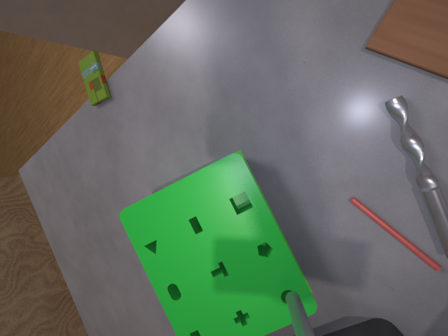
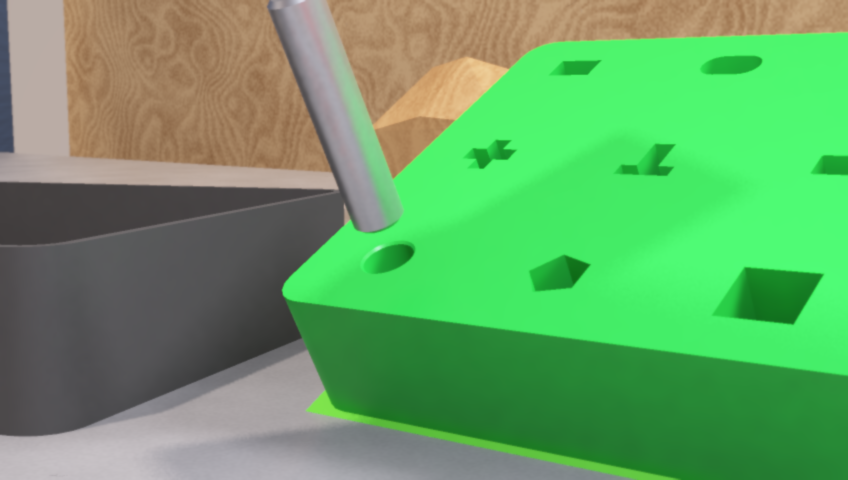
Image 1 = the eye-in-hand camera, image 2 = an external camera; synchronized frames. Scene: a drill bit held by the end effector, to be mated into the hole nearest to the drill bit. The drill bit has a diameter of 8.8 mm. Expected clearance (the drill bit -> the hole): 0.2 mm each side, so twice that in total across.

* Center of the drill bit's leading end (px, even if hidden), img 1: (292, 297)
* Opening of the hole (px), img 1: (288, 297)
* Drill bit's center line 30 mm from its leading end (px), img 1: (304, 334)
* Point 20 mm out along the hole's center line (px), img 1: (295, 317)
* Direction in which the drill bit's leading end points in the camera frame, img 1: [0.10, -0.05, 0.99]
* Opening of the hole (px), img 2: (387, 257)
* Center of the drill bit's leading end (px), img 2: (380, 222)
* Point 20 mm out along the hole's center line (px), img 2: (349, 157)
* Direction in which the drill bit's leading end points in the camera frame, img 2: [0.31, 0.84, 0.44]
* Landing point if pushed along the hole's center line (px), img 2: (398, 268)
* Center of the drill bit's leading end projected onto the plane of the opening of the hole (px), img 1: (289, 289)

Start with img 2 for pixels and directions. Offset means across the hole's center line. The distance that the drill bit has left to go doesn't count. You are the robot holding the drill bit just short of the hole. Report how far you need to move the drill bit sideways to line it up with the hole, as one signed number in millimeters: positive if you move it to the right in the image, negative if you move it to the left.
-0.9 mm

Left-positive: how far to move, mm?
0.9 mm

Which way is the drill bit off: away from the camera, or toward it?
toward

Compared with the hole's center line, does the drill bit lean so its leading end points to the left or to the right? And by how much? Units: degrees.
0.0°

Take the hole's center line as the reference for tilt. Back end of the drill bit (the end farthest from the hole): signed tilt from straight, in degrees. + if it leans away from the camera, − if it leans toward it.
2.2°

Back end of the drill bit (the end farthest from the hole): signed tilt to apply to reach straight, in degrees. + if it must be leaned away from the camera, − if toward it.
-2.2°

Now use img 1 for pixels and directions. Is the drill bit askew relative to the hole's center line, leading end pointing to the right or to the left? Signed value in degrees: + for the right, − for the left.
1.4

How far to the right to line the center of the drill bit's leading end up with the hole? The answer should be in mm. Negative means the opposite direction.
-2.3

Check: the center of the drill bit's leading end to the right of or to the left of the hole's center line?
Right
